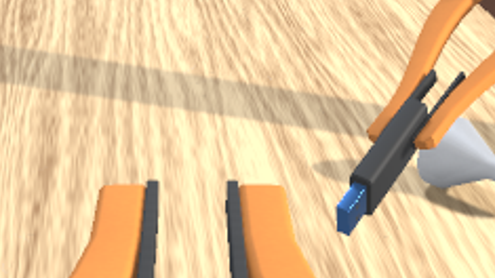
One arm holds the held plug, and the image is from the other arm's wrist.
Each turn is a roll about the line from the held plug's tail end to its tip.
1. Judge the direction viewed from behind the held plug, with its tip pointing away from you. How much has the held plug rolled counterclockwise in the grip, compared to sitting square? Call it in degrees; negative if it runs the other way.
18
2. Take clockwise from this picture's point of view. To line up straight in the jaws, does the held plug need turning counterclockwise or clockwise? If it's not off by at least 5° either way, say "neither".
counterclockwise
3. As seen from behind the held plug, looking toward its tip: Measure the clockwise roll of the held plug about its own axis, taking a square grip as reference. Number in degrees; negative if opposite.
-18
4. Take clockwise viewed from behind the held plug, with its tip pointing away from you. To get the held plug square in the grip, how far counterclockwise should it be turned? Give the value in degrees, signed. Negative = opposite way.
-18
